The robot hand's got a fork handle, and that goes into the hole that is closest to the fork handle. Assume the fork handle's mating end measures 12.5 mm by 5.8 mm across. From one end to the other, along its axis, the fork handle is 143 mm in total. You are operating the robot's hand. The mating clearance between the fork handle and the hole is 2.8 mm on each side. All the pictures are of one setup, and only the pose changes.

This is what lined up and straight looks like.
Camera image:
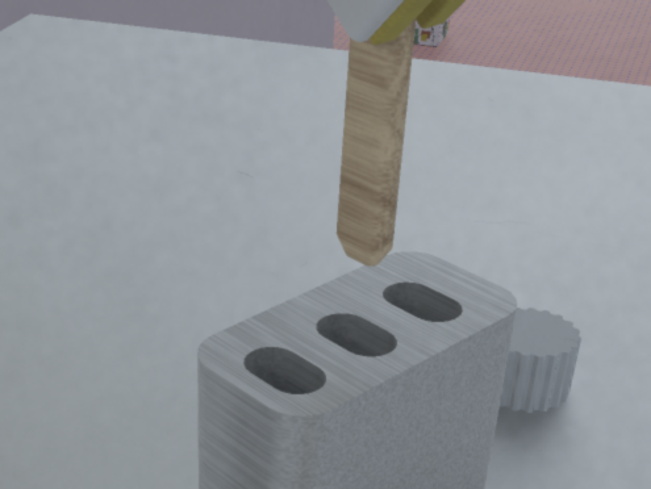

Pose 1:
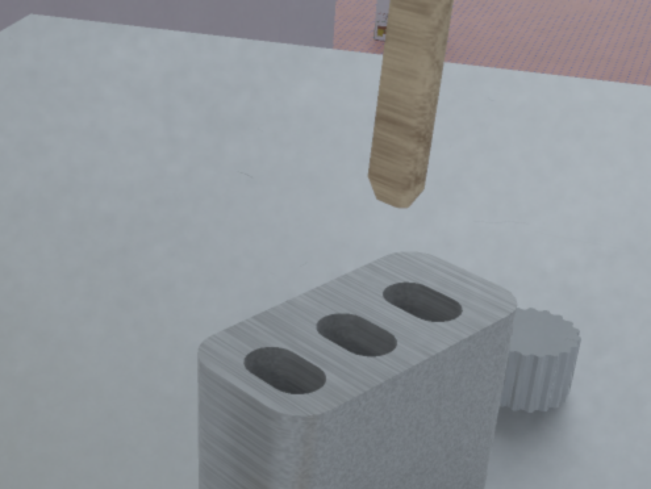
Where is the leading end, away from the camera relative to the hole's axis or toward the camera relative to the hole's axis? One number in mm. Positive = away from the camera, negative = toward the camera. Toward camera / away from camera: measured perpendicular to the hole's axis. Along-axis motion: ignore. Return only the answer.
5
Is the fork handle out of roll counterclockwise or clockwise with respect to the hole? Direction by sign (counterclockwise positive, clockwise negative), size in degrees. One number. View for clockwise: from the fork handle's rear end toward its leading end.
-2
